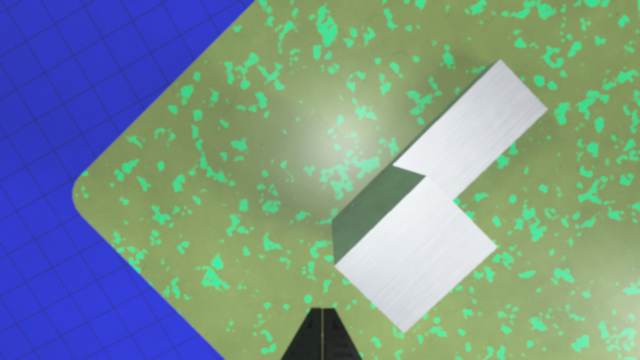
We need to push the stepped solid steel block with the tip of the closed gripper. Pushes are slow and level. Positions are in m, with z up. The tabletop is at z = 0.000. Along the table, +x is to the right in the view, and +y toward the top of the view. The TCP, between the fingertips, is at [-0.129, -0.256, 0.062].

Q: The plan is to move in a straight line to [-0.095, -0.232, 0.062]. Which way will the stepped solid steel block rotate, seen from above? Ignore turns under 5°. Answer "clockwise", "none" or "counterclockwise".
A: counterclockwise

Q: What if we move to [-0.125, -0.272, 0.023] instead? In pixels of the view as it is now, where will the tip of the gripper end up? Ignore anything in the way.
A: [333, 316]

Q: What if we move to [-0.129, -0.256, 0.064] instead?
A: [322, 332]
